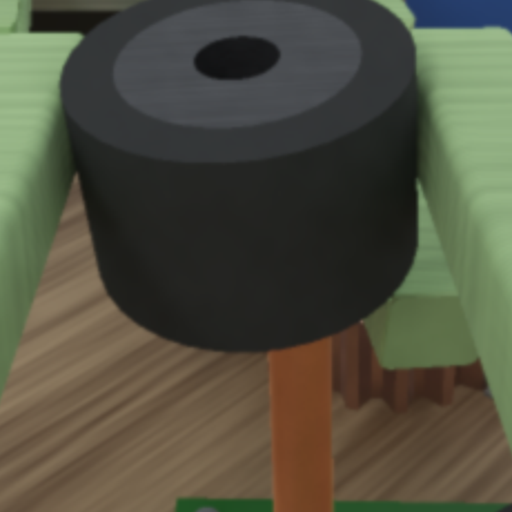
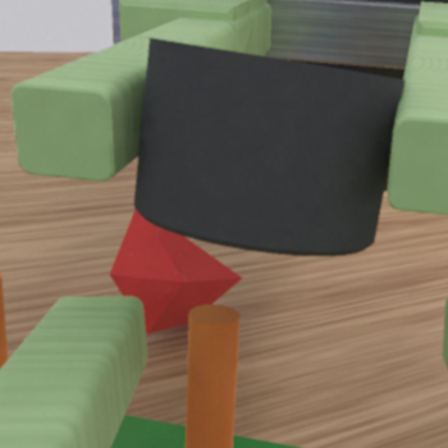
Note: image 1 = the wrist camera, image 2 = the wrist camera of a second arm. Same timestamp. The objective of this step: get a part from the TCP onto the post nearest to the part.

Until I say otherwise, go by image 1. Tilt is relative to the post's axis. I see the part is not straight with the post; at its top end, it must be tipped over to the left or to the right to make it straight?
It must be tipped to the right.

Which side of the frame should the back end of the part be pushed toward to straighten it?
Right

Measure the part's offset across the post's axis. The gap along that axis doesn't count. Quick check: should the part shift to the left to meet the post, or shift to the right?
It should shift to the right.

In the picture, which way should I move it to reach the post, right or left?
right

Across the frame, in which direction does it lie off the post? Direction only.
left

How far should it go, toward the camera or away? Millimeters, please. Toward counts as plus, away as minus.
-3.4 mm

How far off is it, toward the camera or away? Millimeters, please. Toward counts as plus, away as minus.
+3.4 mm

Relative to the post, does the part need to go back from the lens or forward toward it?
Back from the lens, 3.4 mm.

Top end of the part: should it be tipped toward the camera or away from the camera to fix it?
away

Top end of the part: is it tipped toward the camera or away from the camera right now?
toward

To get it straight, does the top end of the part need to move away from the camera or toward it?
Away
